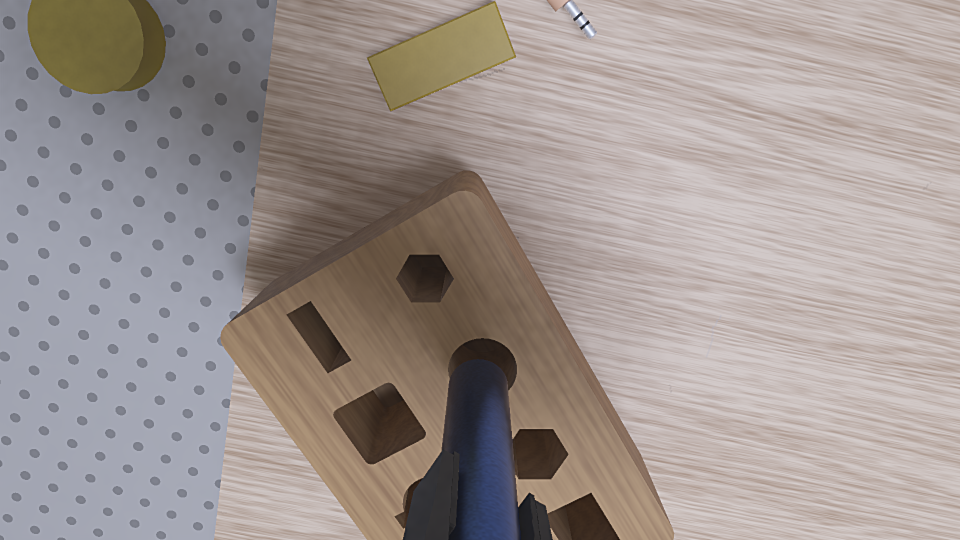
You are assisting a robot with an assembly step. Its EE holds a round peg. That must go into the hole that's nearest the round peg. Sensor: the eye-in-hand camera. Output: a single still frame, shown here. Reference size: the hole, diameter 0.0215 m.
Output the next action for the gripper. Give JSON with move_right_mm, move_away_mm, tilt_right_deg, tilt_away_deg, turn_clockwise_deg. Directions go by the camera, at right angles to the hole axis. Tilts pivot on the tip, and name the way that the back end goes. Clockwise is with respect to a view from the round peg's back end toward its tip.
{"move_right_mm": 1.3, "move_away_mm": 1.0, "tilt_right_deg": 0, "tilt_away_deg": 0, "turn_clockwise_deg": 0}
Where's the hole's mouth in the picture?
(482, 370)
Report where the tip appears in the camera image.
(478, 386)
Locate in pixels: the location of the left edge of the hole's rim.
(448, 370)
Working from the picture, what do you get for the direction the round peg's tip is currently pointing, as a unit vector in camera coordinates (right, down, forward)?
[0.00, -0.28, 0.96]
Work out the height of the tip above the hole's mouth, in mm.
13.0
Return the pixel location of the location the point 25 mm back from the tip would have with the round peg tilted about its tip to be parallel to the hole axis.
(477, 431)
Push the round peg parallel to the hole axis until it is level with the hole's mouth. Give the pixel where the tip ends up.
(478, 367)
